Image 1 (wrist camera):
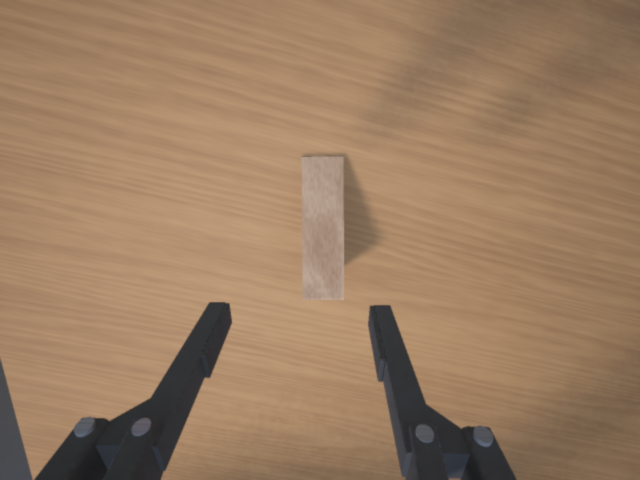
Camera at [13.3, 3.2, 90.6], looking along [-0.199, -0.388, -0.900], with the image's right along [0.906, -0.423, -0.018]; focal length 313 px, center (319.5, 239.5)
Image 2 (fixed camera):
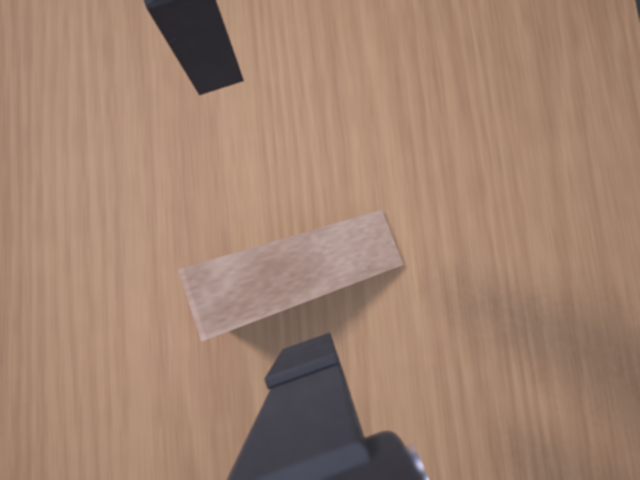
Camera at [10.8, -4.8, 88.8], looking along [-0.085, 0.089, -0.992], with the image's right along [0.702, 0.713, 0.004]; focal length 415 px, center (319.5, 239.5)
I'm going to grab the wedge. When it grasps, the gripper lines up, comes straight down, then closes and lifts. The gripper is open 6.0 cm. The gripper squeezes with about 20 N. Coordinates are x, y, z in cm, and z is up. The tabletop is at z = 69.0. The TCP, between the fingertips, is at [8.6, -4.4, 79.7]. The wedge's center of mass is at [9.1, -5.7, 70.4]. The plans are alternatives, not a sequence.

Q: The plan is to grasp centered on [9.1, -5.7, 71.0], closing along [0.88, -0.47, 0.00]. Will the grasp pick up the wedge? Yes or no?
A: Yes

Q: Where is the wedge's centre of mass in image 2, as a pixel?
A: [276, 278]

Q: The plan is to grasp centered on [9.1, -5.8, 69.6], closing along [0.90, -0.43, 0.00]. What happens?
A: It's held firmly, and lifts cleanly.

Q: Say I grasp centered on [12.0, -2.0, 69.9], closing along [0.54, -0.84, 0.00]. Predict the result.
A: It slips out of the fingers as they lift.

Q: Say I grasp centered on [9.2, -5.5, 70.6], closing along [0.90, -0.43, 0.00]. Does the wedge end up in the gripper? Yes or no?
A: Yes

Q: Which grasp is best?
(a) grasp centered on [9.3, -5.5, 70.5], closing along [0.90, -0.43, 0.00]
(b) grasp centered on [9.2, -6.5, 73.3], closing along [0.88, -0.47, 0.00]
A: (a)
